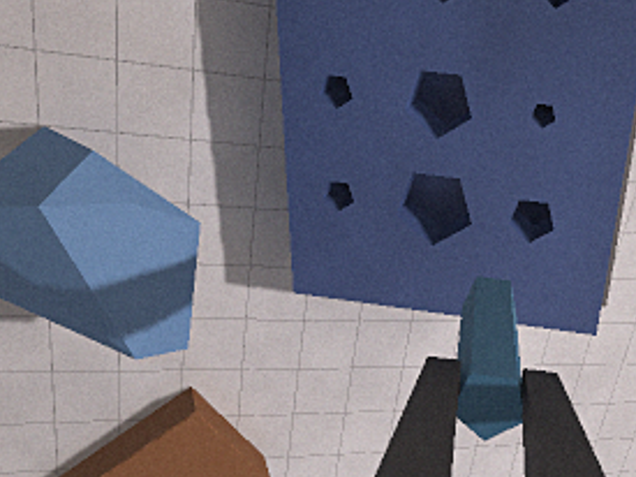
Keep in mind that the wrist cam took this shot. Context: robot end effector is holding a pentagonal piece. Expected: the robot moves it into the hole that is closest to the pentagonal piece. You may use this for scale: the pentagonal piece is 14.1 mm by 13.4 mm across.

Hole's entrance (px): [531, 220]
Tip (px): [490, 300]
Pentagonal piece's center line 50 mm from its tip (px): [489, 372]
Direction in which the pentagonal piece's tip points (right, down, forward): [0.01, -0.39, 0.92]
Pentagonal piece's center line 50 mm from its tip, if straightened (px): [455, 408]
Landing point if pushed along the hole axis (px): [516, 220]
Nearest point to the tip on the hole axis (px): [508, 300]
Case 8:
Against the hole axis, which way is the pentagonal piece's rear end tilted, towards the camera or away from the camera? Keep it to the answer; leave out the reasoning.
Towards
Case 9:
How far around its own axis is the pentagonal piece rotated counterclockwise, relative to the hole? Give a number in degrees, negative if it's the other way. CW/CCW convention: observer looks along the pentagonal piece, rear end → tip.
-3
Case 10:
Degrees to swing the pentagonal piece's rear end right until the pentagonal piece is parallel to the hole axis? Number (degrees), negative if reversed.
-5
